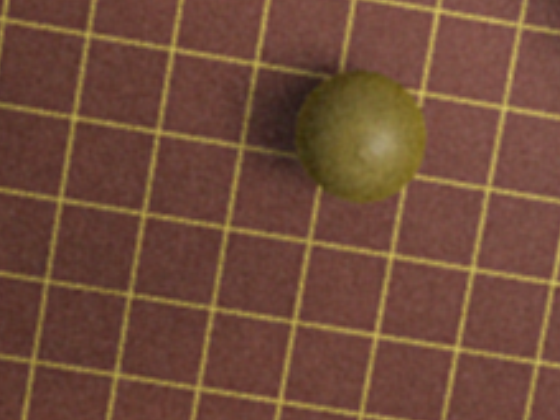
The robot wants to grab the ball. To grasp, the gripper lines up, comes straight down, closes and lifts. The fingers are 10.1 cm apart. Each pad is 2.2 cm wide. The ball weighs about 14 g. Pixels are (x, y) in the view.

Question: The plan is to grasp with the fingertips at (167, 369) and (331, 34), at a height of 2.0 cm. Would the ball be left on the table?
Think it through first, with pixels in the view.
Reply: Way in: clear.
The fingers overlap it by 1.3 cm from their tips.
They only catch its edge, so the first finger pushes it aside.
Answer: Yes
